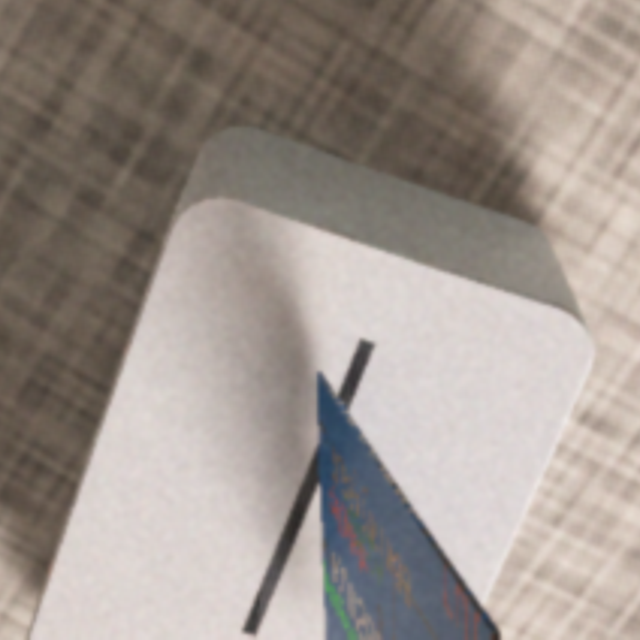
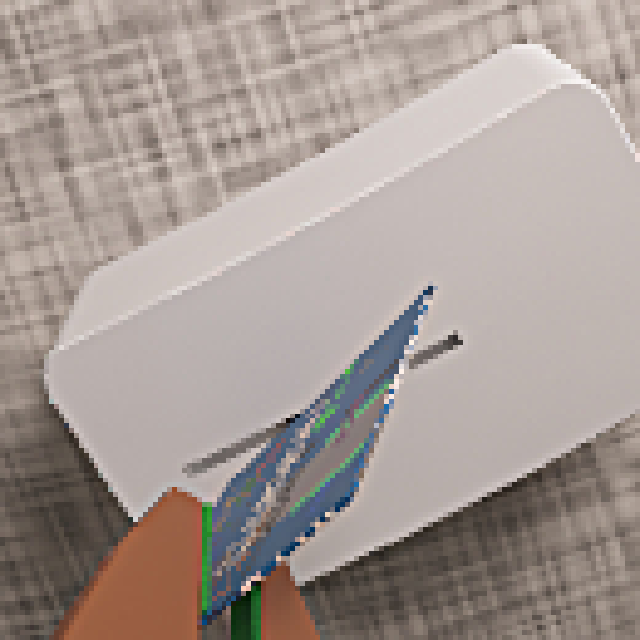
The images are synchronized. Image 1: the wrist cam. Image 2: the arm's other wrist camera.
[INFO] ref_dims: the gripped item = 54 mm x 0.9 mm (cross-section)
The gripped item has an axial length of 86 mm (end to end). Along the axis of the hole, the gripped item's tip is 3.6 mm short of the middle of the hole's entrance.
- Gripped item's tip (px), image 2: (329, 388)
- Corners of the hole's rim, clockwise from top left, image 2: (181, 467), (456, 332), (462, 343), (188, 478)
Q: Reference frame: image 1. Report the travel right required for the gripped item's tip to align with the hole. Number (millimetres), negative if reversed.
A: -3
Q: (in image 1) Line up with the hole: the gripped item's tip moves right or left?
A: Left
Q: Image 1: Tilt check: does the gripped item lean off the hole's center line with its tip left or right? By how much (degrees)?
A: 12° left
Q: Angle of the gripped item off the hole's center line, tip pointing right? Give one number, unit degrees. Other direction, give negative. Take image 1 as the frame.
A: -12
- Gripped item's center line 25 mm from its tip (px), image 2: (300, 442)
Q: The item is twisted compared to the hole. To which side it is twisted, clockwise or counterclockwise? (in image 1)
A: Counterclockwise
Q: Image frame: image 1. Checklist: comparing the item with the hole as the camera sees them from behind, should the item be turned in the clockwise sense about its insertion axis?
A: Yes
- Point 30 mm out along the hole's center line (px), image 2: (326, 487)
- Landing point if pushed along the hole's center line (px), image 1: (324, 525)
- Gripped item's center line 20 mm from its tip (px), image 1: (351, 591)
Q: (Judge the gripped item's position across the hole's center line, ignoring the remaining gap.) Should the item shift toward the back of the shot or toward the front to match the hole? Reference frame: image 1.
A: Toward the front
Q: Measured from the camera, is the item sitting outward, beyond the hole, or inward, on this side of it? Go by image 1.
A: Outward
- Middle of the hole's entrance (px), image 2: (320, 409)
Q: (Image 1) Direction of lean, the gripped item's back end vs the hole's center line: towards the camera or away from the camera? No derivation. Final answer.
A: Towards
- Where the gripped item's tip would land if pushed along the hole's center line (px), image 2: (329, 380)
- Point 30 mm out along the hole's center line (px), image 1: (299, 596)
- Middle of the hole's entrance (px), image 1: (305, 495)
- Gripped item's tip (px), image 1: (323, 536)
